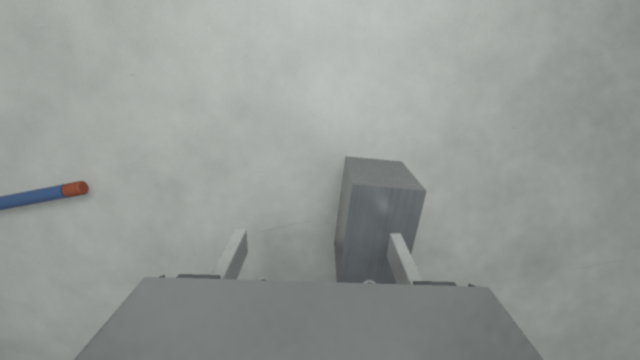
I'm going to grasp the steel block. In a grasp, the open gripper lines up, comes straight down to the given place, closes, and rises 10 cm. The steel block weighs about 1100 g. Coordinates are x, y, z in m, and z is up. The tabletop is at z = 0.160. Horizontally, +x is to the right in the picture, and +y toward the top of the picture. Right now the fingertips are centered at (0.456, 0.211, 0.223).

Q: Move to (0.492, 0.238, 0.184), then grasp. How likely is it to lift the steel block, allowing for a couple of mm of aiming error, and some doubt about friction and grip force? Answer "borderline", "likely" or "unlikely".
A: borderline
